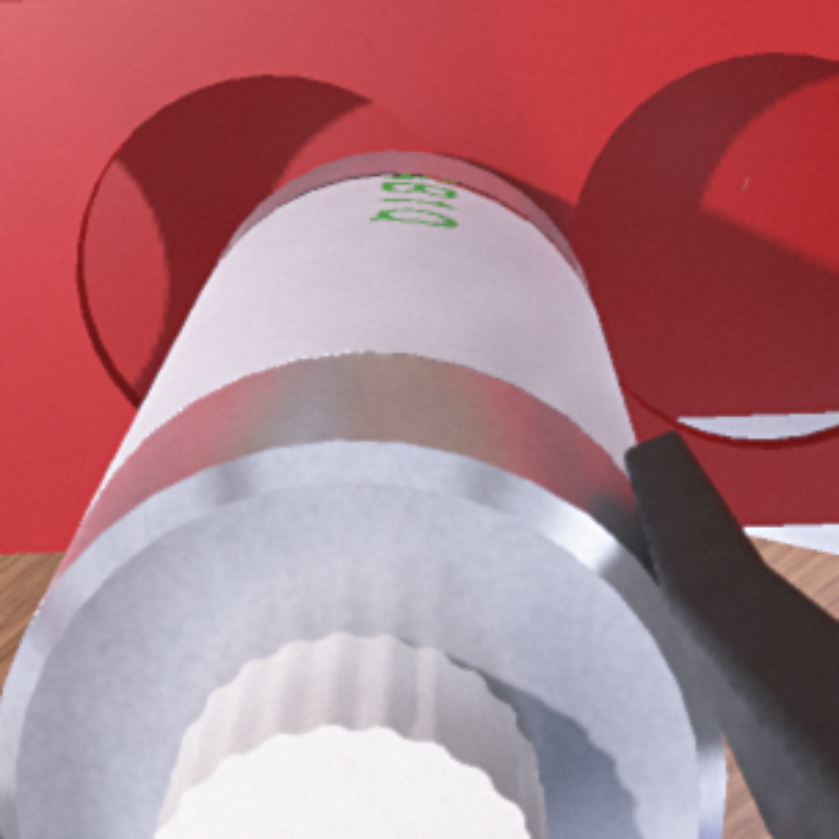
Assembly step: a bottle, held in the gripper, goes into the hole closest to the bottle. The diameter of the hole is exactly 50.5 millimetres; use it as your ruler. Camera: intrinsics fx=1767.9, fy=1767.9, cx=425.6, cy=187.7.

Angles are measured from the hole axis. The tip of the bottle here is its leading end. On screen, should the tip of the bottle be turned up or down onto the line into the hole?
down
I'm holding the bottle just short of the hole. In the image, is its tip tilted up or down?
Up
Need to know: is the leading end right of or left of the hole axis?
Right
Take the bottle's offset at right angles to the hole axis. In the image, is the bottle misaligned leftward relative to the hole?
No
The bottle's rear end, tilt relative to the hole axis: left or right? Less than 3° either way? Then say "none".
none
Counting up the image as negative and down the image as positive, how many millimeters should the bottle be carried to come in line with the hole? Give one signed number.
-7.9 mm
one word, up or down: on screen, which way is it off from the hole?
down
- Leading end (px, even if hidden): (399,341)
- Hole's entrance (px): (275,274)
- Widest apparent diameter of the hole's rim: 401 px
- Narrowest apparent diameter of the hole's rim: 388 px
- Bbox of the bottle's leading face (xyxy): [219, 164, 578, 510]
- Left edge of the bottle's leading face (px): (219,340)
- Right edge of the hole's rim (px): (476,275)
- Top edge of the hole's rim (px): (272,75)
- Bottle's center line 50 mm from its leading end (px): (385,487)
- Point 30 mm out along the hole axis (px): (246,332)
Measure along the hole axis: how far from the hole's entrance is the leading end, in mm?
Hard to tell when looking along the axis: probably 0 to 11 mm. A side view would help.
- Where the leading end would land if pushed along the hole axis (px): (399,337)
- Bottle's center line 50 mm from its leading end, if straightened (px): (379,466)
